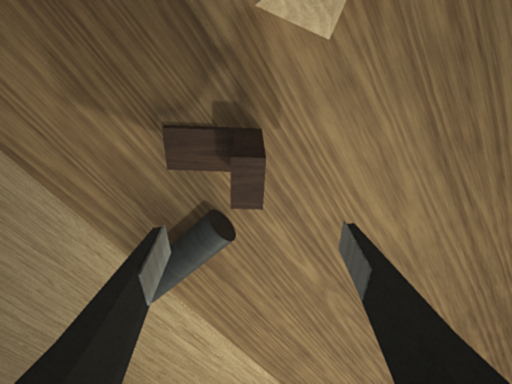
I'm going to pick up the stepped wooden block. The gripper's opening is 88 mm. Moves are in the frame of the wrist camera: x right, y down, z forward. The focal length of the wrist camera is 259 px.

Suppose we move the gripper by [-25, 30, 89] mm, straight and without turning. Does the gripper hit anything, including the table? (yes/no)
no

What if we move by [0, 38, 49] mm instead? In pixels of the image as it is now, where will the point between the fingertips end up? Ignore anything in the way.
[254, 279]

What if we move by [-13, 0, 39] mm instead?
[235, 227]

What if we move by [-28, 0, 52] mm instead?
[215, 224]

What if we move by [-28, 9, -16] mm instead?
[191, 263]

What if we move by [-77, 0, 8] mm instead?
[112, 234]

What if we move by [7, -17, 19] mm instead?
[266, 203]

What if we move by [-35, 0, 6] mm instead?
[189, 235]

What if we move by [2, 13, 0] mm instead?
[259, 262]
